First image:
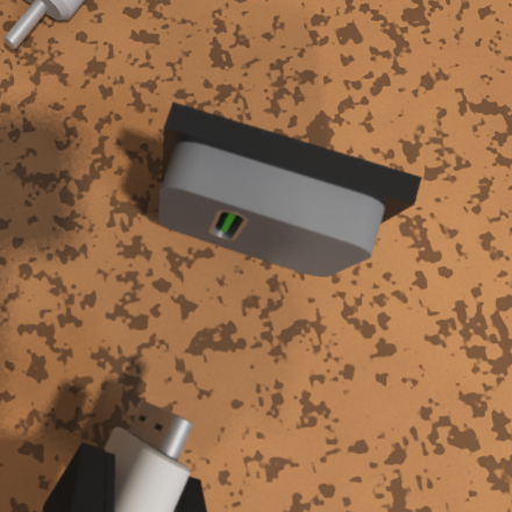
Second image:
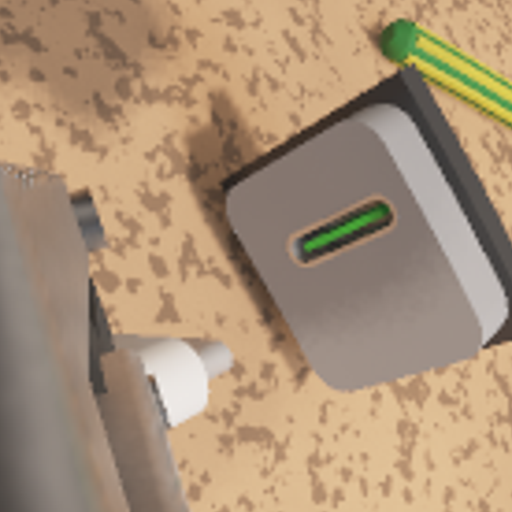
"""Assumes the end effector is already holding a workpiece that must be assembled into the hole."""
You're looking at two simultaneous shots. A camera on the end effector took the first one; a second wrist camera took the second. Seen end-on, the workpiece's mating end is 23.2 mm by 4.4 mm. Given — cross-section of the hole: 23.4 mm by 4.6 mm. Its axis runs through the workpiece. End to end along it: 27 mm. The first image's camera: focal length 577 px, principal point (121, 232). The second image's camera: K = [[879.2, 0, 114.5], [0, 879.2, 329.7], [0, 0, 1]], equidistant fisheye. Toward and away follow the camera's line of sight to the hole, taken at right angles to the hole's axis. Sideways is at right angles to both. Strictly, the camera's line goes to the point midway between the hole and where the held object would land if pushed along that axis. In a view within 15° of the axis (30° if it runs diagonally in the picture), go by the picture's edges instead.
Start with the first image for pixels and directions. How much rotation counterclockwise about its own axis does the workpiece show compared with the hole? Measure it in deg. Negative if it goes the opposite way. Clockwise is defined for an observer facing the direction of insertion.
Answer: -19

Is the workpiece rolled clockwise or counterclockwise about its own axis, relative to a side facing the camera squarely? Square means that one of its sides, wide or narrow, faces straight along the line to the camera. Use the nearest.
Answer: clockwise

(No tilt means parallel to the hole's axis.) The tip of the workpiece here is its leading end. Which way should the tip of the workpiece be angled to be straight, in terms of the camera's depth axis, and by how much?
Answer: Toward the camera, 6°

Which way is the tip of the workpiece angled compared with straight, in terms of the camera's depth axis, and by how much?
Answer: Away from the camera, 6°

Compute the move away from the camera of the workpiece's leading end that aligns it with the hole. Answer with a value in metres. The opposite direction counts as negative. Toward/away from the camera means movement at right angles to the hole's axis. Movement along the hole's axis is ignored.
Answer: -0.001

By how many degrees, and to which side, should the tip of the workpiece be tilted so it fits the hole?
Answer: 7° to the left

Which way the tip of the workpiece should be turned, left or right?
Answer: It should be turned to the left.

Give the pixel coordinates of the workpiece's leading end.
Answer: (166, 411)

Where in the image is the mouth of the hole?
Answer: (226, 226)

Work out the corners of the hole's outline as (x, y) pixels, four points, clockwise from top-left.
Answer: (222, 210), (245, 217), (230, 240), (211, 233)

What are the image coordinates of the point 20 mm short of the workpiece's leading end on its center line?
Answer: (122, 506)

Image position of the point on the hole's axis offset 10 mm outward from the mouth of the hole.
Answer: (212, 269)

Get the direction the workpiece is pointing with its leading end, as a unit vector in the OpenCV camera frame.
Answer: [0.45, -0.85, 0.26]

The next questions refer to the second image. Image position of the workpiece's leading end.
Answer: (167, 351)

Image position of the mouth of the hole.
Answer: (339, 232)

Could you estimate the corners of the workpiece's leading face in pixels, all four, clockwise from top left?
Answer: (108, 332), (228, 339), (234, 372), (114, 361)

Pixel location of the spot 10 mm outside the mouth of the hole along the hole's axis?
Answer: (304, 257)

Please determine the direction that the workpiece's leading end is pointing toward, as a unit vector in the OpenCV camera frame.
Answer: [0.71, -0.31, 0.63]

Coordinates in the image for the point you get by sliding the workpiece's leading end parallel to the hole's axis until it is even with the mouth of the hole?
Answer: (334, 235)

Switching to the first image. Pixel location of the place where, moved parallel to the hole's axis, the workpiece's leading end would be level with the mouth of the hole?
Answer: (226, 227)

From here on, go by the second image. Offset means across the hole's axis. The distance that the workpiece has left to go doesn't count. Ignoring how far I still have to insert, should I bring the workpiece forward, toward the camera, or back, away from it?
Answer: I should bring it forward.

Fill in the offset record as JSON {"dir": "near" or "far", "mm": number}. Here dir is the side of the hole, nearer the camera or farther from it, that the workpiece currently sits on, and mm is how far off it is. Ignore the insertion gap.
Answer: {"dir": "far", "mm": 1}
